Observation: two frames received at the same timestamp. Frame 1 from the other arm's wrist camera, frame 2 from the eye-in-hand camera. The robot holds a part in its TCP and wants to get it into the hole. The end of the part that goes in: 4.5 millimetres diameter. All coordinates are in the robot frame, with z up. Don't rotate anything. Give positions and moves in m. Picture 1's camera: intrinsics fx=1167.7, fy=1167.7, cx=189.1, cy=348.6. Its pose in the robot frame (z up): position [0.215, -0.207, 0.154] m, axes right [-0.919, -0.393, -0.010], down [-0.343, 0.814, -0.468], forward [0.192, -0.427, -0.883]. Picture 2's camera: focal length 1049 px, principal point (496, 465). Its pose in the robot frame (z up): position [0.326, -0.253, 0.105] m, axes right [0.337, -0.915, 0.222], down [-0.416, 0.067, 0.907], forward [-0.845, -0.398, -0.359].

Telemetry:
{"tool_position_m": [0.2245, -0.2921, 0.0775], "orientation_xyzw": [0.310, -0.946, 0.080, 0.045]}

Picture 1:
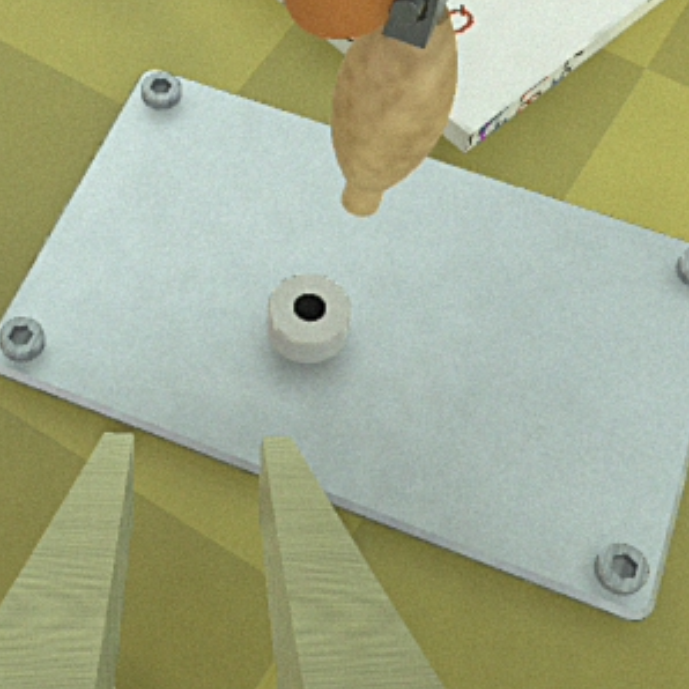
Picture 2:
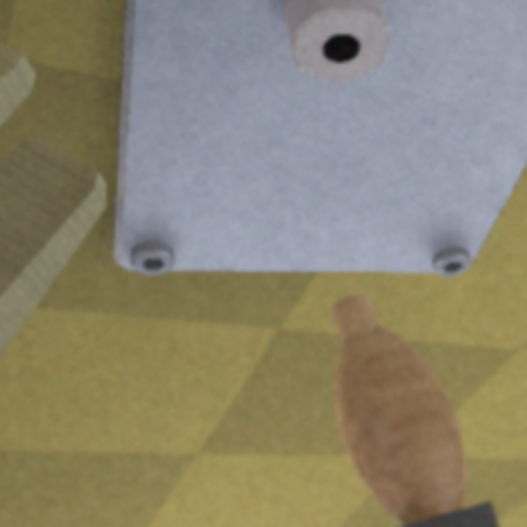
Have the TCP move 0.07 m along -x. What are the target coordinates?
[0.1545, -0.2921, 0.0775]
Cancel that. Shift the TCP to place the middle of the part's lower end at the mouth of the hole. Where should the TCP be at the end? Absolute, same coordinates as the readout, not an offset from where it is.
[0.2292, -0.2960, 0.0441]
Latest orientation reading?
[0.310, -0.946, 0.080, 0.045]
